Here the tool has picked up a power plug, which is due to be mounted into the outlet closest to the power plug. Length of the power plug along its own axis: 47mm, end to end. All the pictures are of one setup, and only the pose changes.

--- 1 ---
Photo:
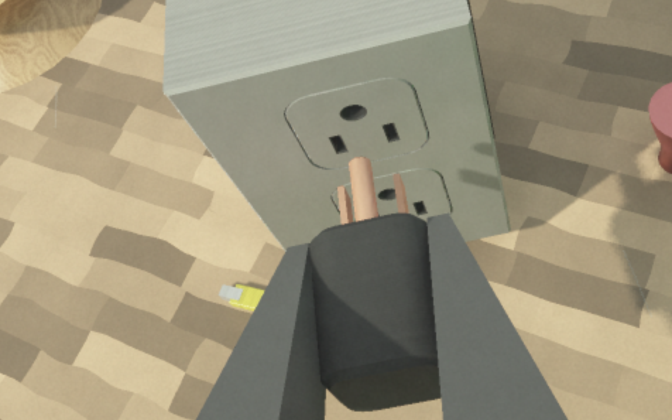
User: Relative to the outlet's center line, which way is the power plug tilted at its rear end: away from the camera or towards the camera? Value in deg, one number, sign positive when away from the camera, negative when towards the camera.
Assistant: 0

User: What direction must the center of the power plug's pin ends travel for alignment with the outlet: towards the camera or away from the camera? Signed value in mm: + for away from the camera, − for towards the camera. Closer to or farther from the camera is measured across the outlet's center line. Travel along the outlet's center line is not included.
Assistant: 0

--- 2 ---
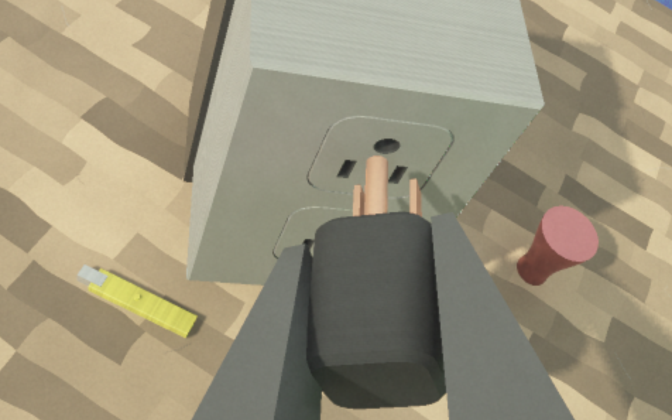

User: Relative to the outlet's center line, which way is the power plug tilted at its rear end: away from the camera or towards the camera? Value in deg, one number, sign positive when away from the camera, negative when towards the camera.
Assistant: -3

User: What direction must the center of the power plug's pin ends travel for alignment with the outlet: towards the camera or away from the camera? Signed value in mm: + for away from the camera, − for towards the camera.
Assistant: +6
